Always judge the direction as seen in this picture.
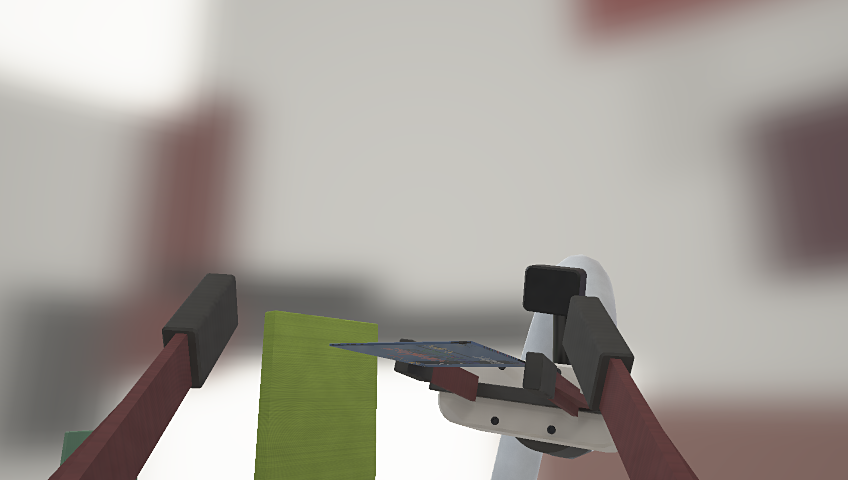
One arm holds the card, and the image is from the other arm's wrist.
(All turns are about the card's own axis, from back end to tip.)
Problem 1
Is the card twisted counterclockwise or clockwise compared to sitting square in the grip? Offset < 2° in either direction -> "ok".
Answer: Counterclockwise
